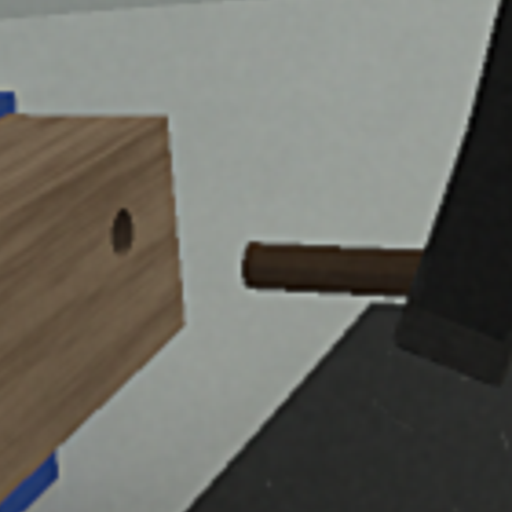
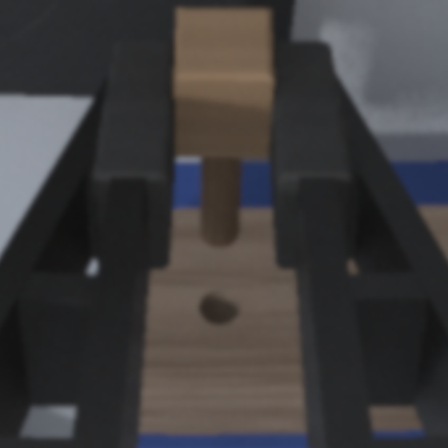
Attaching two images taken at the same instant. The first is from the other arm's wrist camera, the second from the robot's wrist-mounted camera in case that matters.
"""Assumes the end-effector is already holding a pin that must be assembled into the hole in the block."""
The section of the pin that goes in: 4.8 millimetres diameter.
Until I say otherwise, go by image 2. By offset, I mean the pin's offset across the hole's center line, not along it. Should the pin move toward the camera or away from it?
toward
